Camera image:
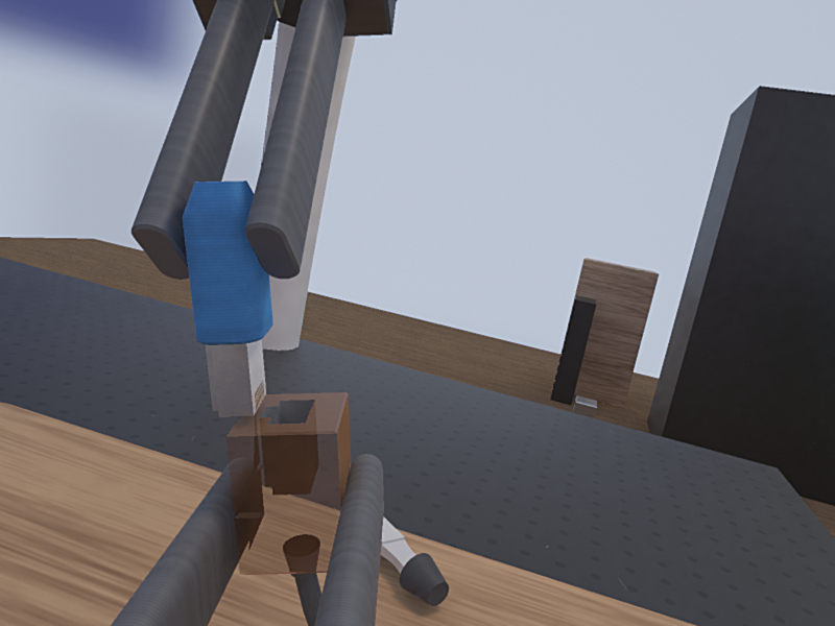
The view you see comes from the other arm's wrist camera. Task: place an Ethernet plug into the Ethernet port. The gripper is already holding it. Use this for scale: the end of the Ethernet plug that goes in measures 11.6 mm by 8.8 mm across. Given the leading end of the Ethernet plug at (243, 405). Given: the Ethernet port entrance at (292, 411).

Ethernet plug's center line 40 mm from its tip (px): (224, 204)
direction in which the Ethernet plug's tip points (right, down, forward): [0.03, 0.97, 0.23]
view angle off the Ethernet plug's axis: 69°
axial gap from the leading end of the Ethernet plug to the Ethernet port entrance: 1 mm
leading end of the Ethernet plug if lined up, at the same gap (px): (291, 405)
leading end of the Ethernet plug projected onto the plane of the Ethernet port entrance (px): (244, 411)
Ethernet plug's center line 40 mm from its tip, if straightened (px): (225, 204)
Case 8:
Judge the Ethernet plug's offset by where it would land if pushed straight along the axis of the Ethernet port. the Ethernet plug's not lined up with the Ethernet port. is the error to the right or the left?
to the left
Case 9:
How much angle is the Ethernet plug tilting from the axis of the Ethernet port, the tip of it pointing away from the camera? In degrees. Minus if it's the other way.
0
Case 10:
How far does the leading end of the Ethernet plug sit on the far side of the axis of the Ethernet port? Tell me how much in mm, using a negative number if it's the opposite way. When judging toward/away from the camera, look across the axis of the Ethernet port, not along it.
3
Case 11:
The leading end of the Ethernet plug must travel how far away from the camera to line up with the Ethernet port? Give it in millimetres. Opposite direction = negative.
-3
